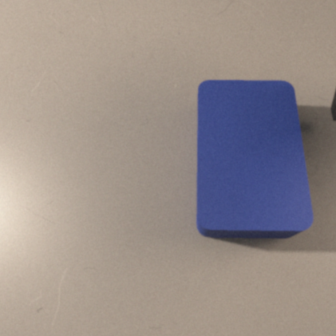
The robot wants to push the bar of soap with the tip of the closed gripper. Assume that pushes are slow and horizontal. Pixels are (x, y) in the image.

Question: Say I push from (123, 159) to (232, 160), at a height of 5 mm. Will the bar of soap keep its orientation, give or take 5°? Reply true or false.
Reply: true
